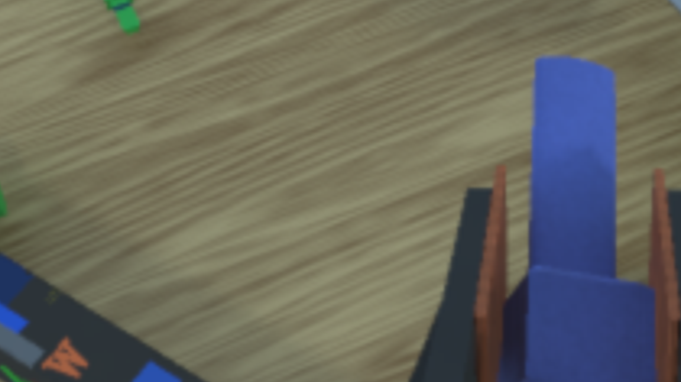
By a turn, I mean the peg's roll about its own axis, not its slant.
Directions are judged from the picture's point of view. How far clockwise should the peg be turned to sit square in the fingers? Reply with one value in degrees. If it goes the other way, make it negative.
-19.5
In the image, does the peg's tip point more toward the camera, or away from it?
Away
